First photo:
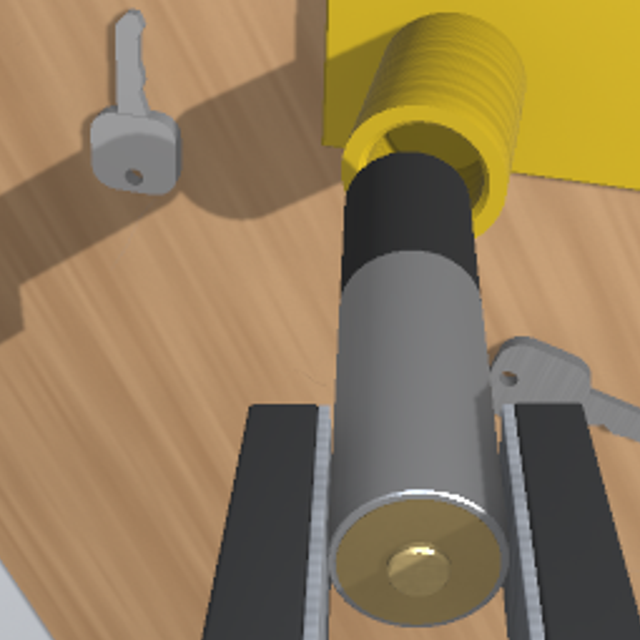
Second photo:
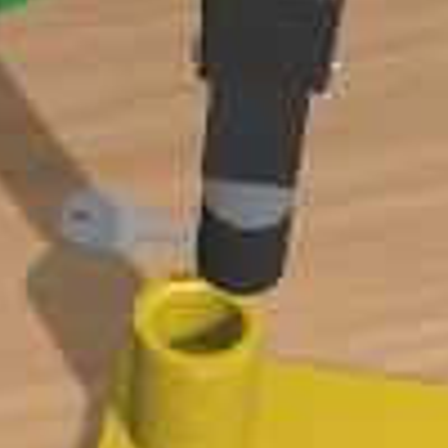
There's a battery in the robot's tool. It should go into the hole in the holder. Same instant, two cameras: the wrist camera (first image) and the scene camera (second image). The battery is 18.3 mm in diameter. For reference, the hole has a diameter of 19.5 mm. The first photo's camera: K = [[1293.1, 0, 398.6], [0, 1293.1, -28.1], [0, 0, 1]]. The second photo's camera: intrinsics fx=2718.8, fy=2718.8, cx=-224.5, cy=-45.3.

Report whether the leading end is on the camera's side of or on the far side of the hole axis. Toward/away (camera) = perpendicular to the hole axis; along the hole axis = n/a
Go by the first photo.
camera's side

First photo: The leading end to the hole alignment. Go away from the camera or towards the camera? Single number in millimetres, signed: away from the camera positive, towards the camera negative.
8

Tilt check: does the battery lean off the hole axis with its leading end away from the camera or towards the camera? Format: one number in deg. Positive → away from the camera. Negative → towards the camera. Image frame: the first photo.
3.7

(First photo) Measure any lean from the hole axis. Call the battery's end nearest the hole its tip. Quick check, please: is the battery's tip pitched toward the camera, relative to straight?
No

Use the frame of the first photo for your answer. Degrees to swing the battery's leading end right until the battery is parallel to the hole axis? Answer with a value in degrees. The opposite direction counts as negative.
10.1

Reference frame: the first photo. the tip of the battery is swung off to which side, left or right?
left
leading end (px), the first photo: [407, 204]
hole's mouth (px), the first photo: [423, 179]
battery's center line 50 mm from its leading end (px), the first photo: [415, 454]
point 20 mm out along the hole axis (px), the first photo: [401, 252]
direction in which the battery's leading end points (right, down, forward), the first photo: [-0.01, -0.38, 0.92]
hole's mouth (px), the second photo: [198, 317]
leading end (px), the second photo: [240, 260]
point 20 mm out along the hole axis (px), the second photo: [203, 250]
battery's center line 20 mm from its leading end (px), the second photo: [246, 204]
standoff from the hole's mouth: 19 mm
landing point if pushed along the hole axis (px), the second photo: [234, 323]
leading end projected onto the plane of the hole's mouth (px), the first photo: [427, 138]
